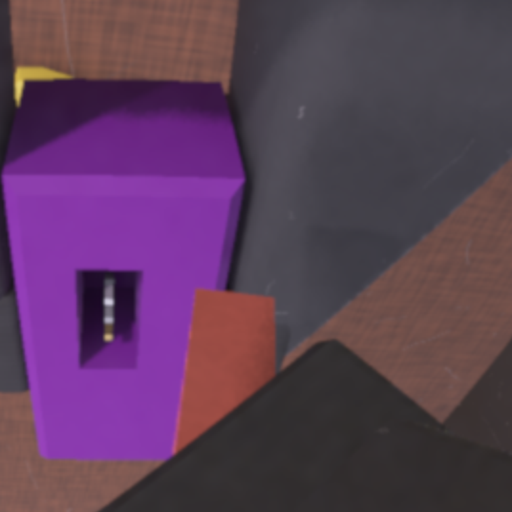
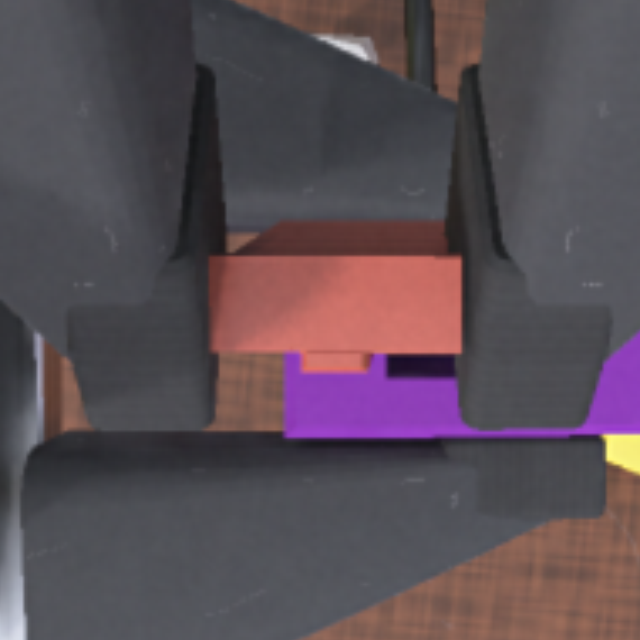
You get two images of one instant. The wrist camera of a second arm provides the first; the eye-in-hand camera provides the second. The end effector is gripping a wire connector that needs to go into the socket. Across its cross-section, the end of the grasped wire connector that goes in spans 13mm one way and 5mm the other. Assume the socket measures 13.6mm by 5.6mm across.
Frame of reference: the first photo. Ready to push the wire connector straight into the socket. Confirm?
No. Tilt the wire connector's tail end 9° right and 7° away from the camera, pivoting on its tip. Shift the wire connector 9 mm left and 8 mm away from the camera. Then guide it straight in.
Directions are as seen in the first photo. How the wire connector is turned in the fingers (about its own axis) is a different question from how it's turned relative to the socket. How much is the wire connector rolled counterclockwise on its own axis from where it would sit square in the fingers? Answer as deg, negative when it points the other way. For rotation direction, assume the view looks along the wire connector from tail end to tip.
0
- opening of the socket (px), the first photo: [108, 323]
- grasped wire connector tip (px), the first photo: [221, 360]
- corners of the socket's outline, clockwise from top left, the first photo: [74, 269], [143, 270], [137, 369], [79, 368]
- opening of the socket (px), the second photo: [461, 347]
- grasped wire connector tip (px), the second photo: [364, 251]
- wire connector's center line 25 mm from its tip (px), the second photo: [337, 298]
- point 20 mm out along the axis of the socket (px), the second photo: [494, 355]
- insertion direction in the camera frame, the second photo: [-0.01, 0.00, 1.00]
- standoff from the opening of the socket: 11 mm
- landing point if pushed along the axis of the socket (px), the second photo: [359, 258]
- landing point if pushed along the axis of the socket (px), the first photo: [208, 251]
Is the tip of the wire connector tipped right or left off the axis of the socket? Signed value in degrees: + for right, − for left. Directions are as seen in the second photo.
+6
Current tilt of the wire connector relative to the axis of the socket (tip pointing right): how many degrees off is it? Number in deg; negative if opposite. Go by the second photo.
+6
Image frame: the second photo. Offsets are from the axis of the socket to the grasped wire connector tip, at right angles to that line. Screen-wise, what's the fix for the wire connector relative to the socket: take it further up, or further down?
Take it further down on the screen.
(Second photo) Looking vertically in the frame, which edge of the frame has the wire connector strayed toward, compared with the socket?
The top edge
